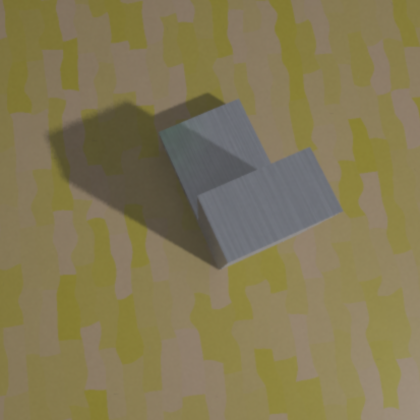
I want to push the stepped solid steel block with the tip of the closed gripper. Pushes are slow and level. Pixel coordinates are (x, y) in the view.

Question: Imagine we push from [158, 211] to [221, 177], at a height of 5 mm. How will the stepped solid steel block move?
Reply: It slides, and turns clockwise by about 35° (seen from above).
